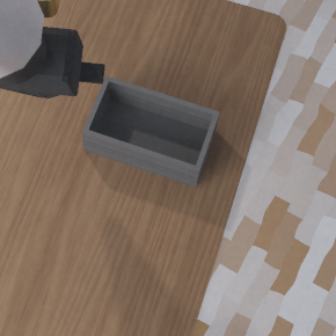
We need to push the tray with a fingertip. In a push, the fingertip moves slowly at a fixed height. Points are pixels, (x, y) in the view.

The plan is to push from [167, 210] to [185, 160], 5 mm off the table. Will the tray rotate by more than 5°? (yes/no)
yes
